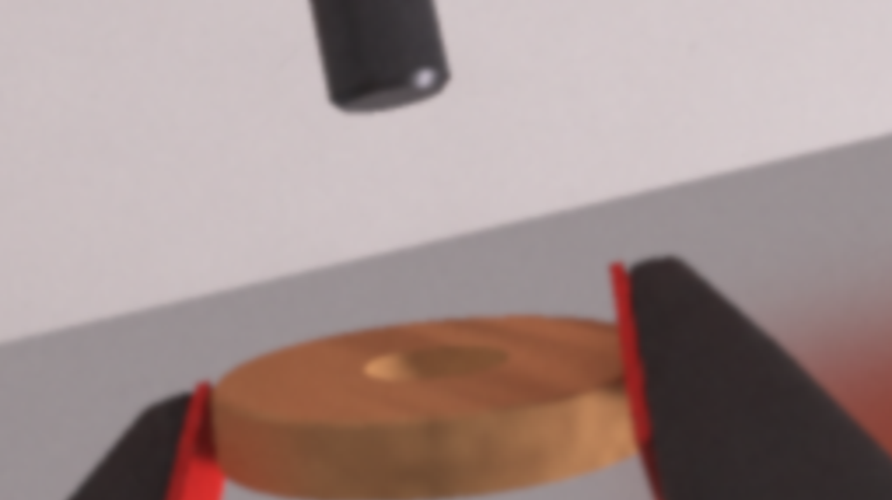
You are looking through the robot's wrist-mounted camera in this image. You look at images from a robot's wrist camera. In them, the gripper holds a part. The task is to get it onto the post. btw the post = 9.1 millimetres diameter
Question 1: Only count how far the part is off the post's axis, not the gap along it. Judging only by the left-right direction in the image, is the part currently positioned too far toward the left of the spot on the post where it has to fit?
Yes
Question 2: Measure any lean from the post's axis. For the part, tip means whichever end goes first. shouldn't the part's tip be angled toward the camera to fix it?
no
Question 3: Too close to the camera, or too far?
Too close.
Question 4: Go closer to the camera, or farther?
Farther.
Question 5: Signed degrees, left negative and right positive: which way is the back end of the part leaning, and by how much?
-7°
